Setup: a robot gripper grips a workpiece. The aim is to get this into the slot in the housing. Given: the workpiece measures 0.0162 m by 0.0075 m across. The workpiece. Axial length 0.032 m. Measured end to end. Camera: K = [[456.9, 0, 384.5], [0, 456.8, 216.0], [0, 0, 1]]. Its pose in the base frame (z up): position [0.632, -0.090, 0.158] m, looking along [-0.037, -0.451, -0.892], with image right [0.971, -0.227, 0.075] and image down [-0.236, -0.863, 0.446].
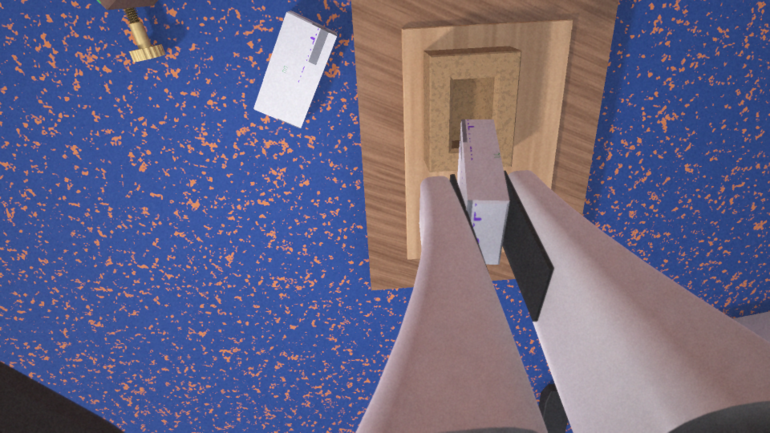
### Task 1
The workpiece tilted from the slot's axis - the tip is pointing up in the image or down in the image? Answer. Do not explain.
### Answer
up
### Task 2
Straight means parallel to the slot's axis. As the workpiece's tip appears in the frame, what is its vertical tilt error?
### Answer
Tip tilted up
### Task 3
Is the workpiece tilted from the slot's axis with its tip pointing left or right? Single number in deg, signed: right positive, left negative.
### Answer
+9
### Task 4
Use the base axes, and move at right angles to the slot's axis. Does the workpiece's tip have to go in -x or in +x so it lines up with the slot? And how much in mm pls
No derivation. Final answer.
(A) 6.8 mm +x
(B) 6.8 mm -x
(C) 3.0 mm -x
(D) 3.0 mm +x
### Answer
A
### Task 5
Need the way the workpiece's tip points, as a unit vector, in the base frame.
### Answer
[0.21, 0.18, -0.96]
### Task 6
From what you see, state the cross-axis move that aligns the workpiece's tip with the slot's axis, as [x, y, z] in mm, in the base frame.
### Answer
[6.8, -0.4, 0.0]
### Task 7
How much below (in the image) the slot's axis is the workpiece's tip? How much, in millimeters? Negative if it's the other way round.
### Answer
+1.1
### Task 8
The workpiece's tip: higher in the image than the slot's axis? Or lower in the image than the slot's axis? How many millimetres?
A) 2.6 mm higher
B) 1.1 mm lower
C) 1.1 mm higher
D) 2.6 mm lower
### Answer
B
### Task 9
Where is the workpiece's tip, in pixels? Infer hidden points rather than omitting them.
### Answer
(474, 148)
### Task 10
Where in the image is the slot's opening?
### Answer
(473, 115)
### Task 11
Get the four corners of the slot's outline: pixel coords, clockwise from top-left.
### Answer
(454, 80), (495, 77), (491, 147), (452, 149)
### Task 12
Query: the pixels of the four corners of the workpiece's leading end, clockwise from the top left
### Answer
(462, 120), (491, 120), (485, 174), (459, 174)
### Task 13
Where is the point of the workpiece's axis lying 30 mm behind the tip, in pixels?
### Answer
(483, 228)
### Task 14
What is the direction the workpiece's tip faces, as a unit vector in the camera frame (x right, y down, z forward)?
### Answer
[0.09, -0.63, 0.77]
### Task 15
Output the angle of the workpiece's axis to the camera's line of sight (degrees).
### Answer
31°
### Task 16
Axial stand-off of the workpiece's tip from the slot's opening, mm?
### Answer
28.1 mm
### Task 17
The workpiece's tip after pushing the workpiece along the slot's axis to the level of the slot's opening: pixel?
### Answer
(451, 119)
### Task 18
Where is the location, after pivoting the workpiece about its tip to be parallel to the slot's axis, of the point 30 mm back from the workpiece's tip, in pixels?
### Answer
(514, 198)
